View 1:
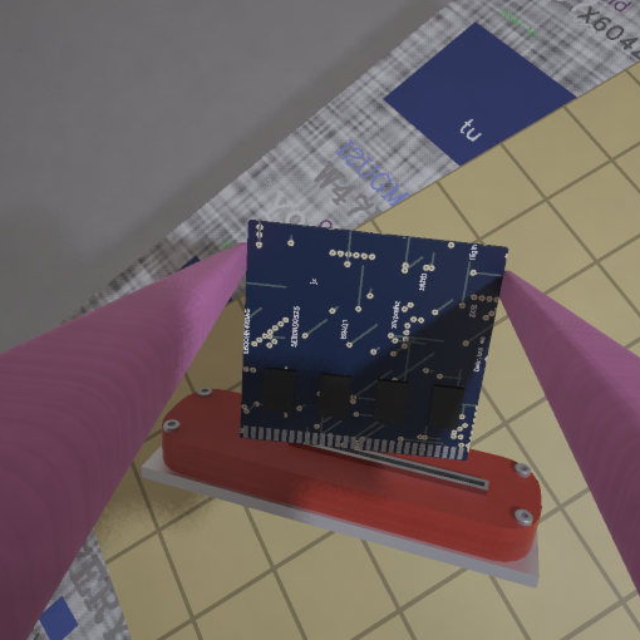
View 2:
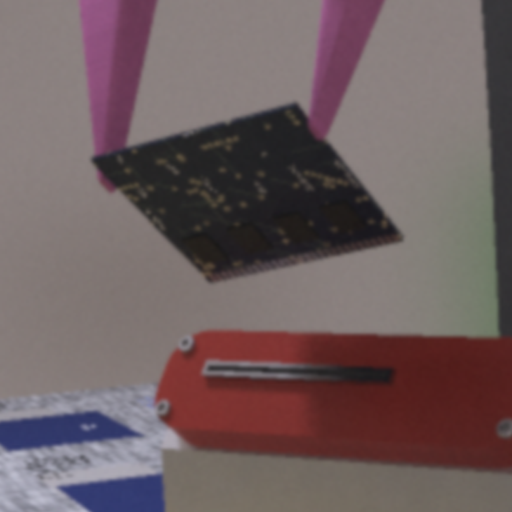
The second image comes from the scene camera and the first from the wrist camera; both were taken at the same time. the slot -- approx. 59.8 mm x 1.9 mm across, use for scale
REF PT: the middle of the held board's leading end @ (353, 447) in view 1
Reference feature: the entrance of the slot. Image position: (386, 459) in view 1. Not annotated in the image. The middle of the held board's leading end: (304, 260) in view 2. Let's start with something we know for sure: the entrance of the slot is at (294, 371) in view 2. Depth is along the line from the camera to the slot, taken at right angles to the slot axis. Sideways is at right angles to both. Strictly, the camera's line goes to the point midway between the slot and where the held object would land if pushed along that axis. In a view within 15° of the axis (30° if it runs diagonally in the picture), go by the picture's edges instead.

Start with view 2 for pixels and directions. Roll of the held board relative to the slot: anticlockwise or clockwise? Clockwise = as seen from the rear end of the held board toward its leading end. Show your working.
Across its leading end, its midline runs from (214, 280) to (401, 239)
Matched to the slot, that would run from (219, 261) to (396, 260)
So it's rolled about 13° anticlockwise
Final answer: Anticlockwise
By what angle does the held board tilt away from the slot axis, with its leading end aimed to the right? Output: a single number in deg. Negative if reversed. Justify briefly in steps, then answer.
Leading end at (304, 260)
50 mm back along its center line: (208, 153)
If it were straight, that would be at (208, 153)
The difference has a component of 0.0 px to the right
At about 4.05 px/mm, that's 0.0 / 4.05 = 0.0 mm
Its rear end leans asin(0.0 / 50) = 0° that way
Final answer: 0
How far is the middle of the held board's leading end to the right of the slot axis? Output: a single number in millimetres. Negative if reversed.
+22.5
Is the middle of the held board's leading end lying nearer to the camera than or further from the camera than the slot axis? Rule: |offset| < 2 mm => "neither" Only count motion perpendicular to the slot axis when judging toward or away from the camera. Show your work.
View 2: leading end at (304, 260), slot at (294, 371)
View 1: leading end at (353, 447), slot at (386, 459)
Let g be the gap along the axis, d the offset away from view 2's camera, and s the offset to the right in view 2
s ≈ 22.5 mm
In view 2 it looks 19.1 mm out along the axis: 0.69 g + 0.73 d - 0.02 s = 19.1
In view 1 it looks 1.6 mm out along the axis: 0.79 g - 0.42 d - 0.45 s = 1.6
Solving: g = 19.4 mm, d = 8.5 mm
Final answer: Further
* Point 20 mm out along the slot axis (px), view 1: (394, 404)
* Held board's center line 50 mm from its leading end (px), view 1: (374, 269)
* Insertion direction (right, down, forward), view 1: [-0.10, 0.94, 0.33]
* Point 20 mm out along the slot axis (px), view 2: (258, 334)
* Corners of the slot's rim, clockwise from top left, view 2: (210, 364), (386, 371), (383, 378), (208, 370)
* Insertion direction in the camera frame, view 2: [0.48, 0.44, 0.76]
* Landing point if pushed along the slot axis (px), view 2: (338, 298)
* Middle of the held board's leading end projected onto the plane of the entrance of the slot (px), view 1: (346, 506)
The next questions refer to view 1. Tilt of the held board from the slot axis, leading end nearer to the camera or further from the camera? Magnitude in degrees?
0°
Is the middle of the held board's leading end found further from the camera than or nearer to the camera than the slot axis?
Nearer
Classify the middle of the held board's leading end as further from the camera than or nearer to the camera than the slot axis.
Nearer
